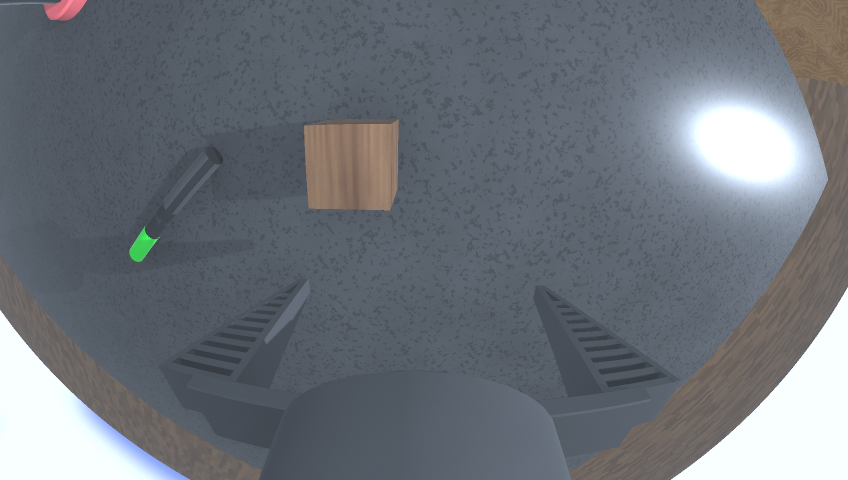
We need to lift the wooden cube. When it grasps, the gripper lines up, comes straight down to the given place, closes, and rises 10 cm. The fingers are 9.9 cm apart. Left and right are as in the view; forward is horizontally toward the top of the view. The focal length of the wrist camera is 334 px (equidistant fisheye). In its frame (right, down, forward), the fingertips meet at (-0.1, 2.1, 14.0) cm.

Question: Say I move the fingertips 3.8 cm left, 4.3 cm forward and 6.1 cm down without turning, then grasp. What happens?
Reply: It's held firmly, and lifts cleanly.

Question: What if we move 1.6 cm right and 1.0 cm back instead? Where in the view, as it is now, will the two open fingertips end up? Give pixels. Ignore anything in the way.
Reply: (346, 306) and (562, 309)

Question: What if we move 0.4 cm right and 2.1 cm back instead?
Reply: (324, 323) and (534, 328)
